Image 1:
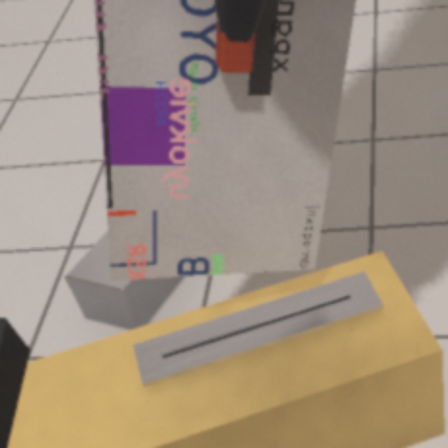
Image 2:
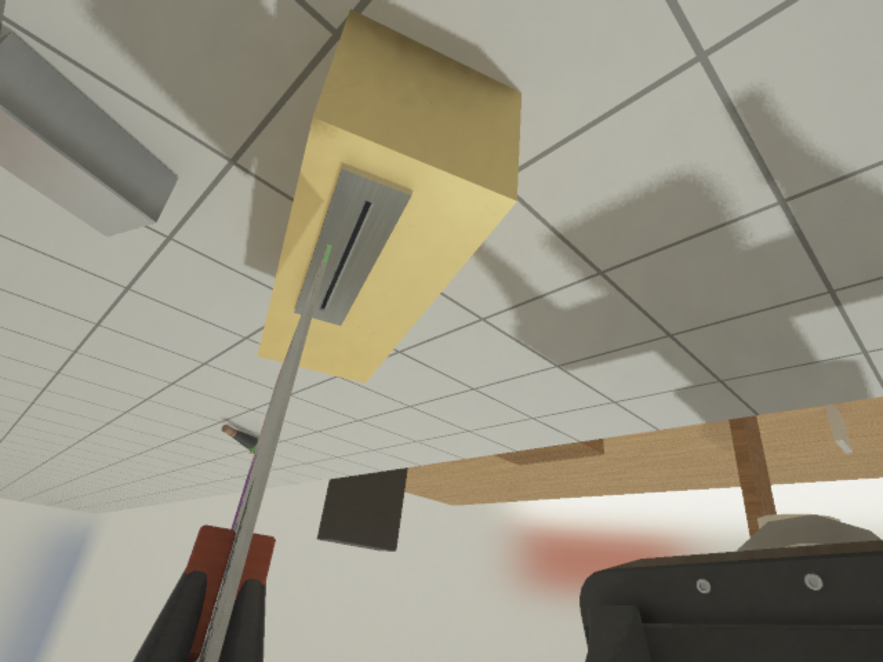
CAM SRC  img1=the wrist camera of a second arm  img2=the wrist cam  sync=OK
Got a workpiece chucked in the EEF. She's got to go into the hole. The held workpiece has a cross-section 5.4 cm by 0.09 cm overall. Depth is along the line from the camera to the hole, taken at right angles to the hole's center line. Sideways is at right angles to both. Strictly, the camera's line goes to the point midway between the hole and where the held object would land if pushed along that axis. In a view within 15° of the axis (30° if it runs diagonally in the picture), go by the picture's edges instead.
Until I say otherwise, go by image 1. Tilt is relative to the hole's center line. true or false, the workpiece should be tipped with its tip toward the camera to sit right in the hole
false
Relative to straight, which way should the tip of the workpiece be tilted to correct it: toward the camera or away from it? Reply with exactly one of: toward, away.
away
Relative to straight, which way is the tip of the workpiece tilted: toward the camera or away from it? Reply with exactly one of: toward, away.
toward
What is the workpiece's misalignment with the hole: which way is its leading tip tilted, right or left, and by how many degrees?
Left, 17 degrees
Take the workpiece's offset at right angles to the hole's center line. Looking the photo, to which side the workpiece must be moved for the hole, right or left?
Right
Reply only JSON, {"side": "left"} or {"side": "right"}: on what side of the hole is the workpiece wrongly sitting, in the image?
{"side": "left"}
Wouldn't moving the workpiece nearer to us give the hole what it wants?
Yes
